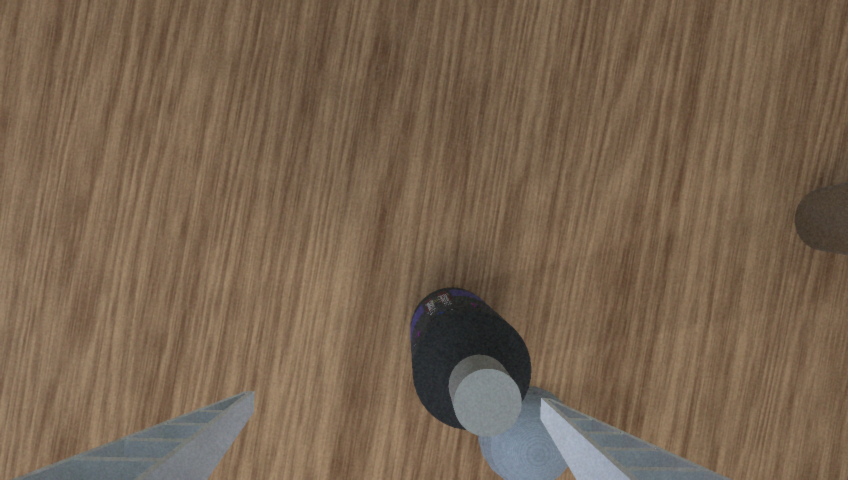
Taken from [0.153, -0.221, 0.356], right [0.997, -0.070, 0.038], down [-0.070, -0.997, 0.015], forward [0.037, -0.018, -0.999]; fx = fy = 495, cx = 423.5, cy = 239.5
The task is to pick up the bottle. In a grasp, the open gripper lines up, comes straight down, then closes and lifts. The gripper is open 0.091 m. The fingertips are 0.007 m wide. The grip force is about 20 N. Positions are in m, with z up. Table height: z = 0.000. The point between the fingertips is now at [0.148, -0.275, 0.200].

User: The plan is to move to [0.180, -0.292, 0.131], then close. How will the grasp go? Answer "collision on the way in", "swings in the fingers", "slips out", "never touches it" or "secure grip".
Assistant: secure grip

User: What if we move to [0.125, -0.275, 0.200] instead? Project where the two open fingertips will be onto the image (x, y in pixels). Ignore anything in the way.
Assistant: [182, 407] and [472, 414]

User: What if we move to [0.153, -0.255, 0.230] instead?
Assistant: [234, 362] and [587, 371]

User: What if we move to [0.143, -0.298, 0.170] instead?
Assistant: [270, 437] and [511, 442]

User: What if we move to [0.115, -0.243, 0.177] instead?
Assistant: [174, 298] and [428, 306]
